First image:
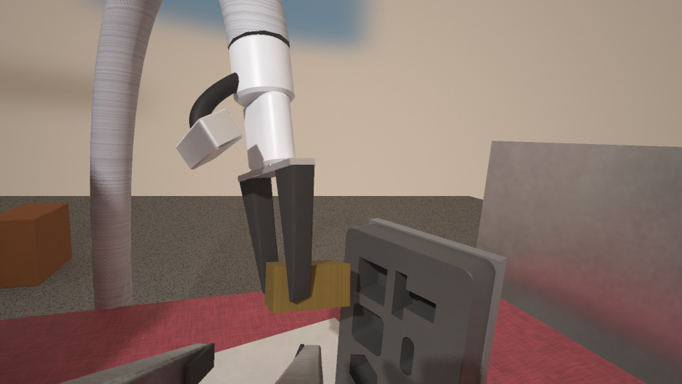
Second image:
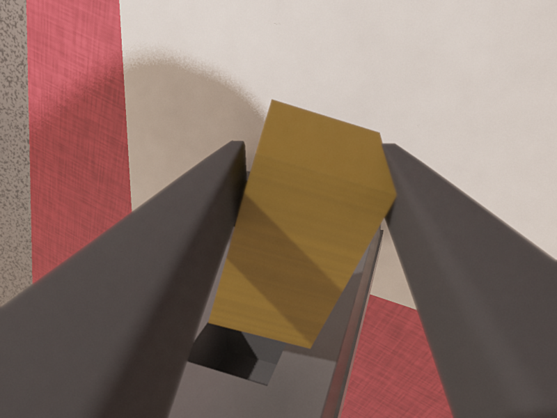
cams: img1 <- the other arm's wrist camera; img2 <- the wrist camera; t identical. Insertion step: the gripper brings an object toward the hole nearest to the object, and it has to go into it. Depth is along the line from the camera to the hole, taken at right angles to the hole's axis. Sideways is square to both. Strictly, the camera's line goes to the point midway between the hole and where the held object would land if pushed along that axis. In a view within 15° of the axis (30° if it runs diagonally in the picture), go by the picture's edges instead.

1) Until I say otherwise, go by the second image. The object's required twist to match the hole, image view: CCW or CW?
CW

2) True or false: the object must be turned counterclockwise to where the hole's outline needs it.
False

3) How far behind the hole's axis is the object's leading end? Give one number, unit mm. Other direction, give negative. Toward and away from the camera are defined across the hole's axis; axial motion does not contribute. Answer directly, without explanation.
-6.6

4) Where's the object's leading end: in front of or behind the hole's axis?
in front

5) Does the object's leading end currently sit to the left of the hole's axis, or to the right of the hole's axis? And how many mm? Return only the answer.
10.3 mm right

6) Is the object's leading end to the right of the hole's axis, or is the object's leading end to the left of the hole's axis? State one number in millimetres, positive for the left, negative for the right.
-10.3

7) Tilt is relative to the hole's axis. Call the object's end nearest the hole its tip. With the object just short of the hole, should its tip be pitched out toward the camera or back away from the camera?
Out toward the camera

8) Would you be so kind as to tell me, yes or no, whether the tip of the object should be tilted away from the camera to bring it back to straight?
No

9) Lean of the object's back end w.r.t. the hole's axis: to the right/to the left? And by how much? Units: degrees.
15° right

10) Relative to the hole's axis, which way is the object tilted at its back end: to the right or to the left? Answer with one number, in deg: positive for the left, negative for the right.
-15

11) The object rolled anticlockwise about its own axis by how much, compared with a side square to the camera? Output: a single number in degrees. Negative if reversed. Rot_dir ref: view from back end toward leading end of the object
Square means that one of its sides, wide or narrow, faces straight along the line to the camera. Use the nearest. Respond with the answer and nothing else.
10
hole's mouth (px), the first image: (371, 280)
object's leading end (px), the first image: (341, 281)
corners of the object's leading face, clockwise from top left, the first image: (334, 259), (350, 263), (350, 306), (334, 297)
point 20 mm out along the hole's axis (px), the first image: (356, 286)
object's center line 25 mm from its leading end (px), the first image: (316, 283)
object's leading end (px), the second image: (265, 295)
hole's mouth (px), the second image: (242, 338)
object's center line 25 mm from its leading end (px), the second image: (284, 249)
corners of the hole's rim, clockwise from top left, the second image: (222, 301), (297, 319), (267, 386), (180, 359)
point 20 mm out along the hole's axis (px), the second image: (239, 301)
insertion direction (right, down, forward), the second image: [0.01, 0.89, 0.46]
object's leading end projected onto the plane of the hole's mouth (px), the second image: (267, 348)
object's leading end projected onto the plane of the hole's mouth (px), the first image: (362, 274)

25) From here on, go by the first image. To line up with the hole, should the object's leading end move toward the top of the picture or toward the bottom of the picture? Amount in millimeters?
8.1 mm down

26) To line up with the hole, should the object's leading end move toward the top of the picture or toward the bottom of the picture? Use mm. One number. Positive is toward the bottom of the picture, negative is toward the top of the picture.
8.1

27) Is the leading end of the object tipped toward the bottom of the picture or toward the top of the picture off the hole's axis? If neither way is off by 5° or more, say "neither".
down
